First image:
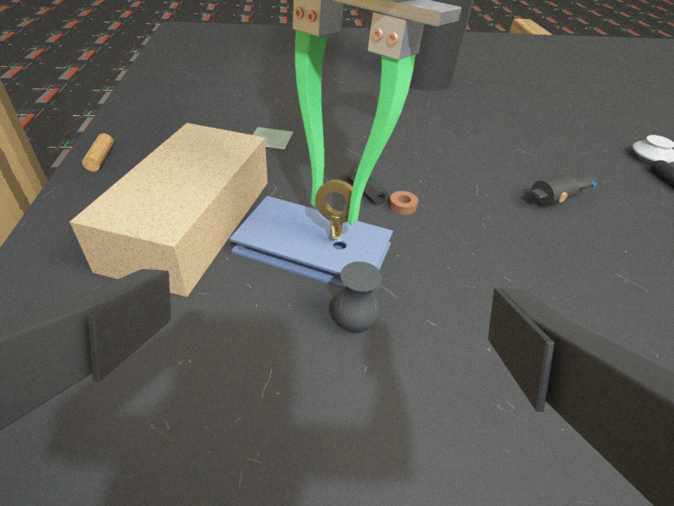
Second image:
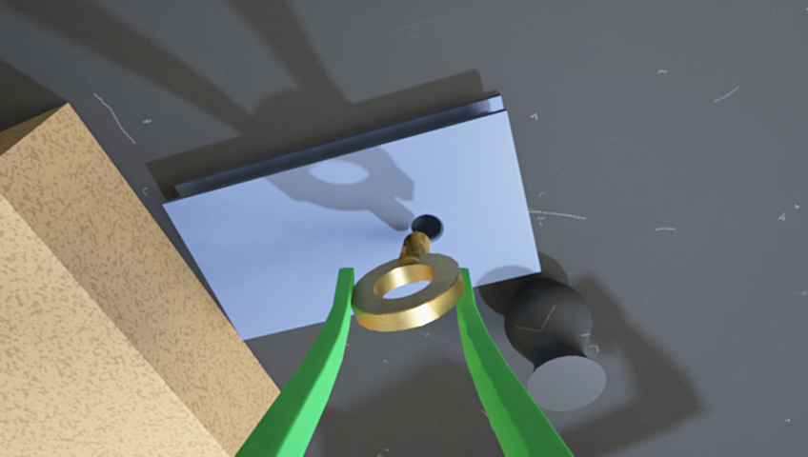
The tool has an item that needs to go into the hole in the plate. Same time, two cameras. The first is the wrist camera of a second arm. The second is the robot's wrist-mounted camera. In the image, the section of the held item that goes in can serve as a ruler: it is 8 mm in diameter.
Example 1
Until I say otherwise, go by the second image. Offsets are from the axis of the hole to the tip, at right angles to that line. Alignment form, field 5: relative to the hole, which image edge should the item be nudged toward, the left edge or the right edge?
Right edge
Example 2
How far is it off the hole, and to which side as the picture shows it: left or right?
2.9 mm to the left
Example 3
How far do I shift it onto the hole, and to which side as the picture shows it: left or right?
2.9 mm to the right
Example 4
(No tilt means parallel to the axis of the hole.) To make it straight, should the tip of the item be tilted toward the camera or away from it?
The tip should be tilted 7.7° toward the camera.
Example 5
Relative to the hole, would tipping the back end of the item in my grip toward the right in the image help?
Yes
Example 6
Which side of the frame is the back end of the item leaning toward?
Left
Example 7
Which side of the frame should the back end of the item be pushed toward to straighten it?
Right
